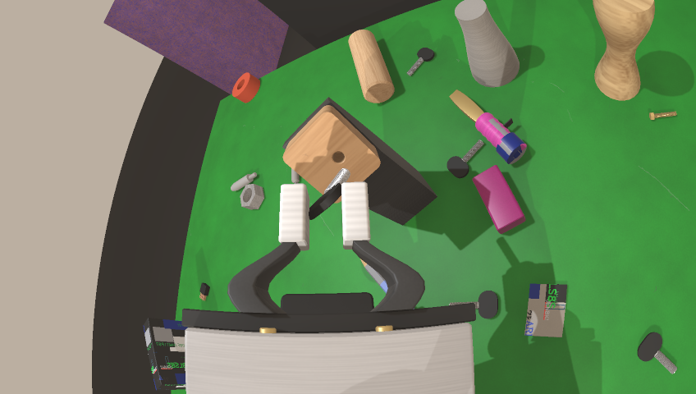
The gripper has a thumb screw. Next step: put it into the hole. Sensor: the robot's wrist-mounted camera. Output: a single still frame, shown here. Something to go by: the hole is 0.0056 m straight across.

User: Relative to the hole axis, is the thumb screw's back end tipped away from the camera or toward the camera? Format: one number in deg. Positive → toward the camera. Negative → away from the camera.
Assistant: -1

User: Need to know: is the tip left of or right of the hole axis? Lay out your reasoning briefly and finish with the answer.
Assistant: Tip at (345, 173), hole at (338, 157)
Gap along the axis ≈ 12.2 mm
Pushed straight in, it lands at (344, 162)
Its miss has a component of 5.4 px right
Scale that way ≈ 2.15 px/mm
Offset = 5.4 / 2.15 = 2.5 mm
Final answer: Right

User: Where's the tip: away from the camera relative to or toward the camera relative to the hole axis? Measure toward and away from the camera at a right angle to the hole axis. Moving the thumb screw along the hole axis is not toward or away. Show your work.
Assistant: Tip at (345, 173), hole at (338, 157)
Gap along the axis ≈ 12.2 mm
Pushed straight in, it lands at (344, 162)
Its miss has a component of 5.6 px away from the camera
Scale that way ≈ 2.0 px/mm
Offset = 5.6 / 2.0 = 2.8 mm
Final answer: Away
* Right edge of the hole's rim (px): (344, 157)
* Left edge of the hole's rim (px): (332, 157)
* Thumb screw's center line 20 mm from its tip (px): (329, 194)
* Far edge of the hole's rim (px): (338, 163)
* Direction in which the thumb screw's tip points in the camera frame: [0.28, -0.47, 0.84]
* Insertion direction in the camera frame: [-0.04, -0.46, 0.89]
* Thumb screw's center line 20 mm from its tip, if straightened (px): (346, 194)
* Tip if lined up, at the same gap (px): (338, 167)
